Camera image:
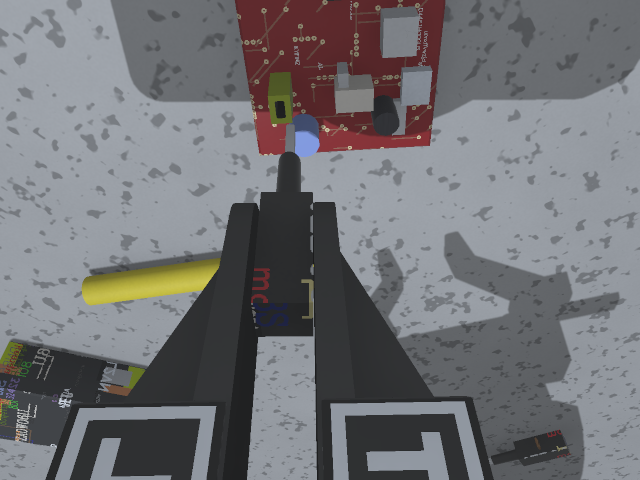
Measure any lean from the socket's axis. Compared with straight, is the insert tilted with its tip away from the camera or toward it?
It's tilted with its tip toward the camera.
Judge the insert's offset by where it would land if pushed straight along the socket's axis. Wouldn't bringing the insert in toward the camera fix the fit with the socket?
Yes
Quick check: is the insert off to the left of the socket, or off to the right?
It's off to the right.
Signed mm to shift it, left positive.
2.6 mm
